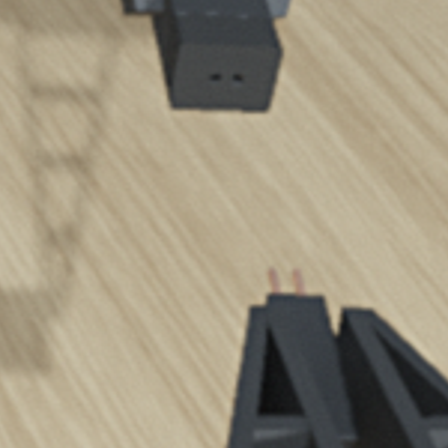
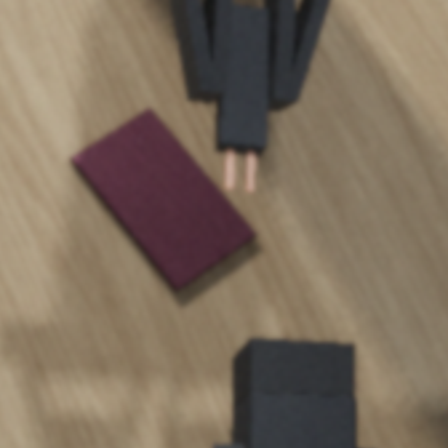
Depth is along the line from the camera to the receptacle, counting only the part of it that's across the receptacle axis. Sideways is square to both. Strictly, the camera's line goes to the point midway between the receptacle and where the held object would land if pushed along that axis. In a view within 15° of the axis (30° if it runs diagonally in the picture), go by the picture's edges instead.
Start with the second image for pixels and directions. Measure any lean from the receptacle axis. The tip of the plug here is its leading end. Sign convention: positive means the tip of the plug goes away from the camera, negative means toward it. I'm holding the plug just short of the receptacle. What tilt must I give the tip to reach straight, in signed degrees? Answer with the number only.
-4

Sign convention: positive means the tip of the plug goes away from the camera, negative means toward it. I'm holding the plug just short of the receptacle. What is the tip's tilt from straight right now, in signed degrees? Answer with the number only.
4

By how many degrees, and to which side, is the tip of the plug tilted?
3° to the left

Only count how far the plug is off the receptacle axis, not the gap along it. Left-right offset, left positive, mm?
7.9 mm

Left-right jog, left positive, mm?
-7.9 mm

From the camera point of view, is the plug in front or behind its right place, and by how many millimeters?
Behind, 8.6 mm
